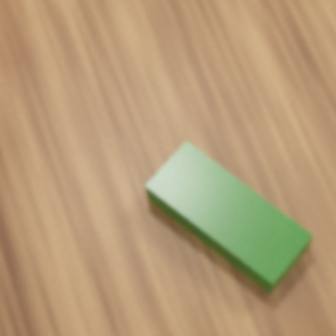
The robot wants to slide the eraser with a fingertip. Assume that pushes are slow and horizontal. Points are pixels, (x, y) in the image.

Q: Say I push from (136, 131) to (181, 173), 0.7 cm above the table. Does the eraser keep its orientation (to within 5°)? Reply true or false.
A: true
